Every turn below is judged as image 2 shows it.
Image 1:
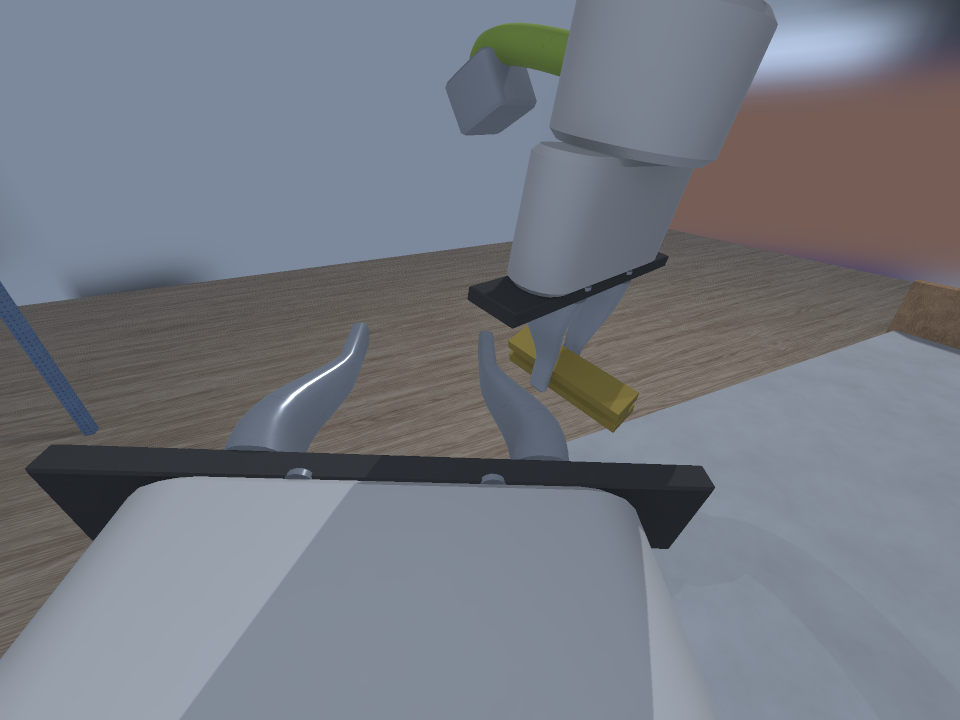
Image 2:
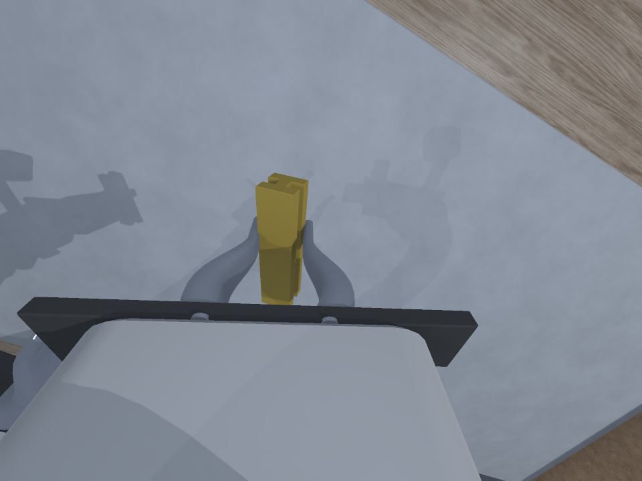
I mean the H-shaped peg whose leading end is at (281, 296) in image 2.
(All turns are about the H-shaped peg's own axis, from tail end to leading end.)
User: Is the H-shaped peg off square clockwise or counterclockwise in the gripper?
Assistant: clockwise
